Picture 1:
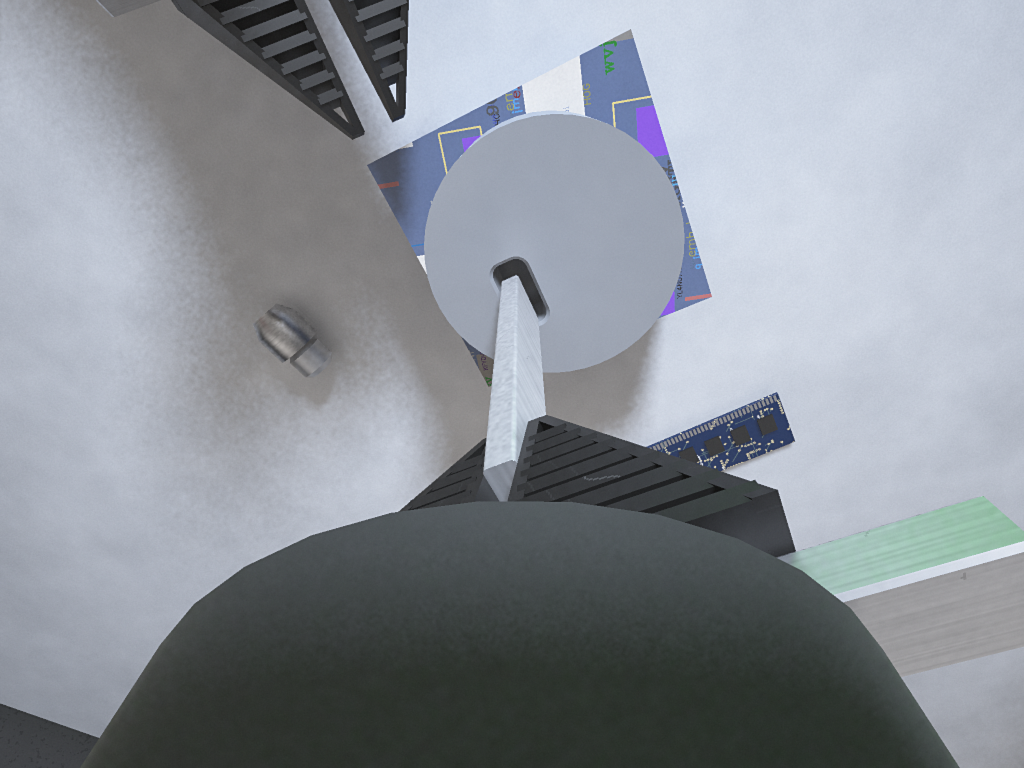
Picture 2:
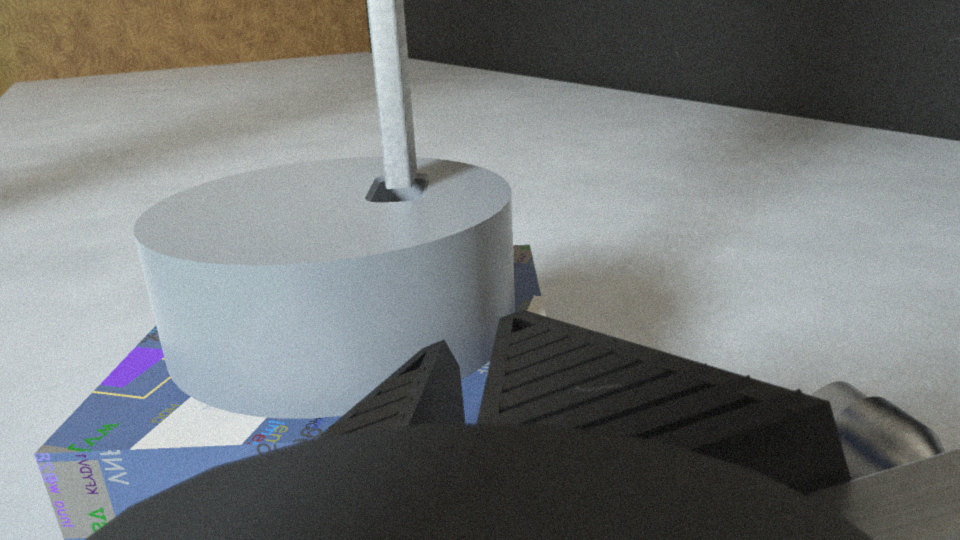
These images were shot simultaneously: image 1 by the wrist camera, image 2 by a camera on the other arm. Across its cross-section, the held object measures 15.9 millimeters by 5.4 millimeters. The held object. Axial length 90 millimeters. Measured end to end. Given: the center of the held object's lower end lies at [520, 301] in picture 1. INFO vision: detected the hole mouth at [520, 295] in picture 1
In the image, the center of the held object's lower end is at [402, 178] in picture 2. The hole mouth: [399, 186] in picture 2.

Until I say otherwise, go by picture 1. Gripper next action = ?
It's lined up and straight, so push it straight in.
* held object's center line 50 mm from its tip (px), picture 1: [520, 380]
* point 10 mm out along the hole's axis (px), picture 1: [520, 306]
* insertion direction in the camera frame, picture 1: [0.00, -0.47, 0.88]
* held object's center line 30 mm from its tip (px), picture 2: [388, 32]
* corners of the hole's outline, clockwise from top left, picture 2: [380, 175], [426, 173], [420, 199], [367, 201]
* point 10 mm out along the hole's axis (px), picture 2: [394, 140]
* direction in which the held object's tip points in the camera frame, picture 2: [0.05, 0.93, 0.37]
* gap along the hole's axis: 1.4 mm
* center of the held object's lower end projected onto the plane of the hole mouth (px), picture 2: [402, 184]
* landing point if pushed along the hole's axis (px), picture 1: [520, 300]
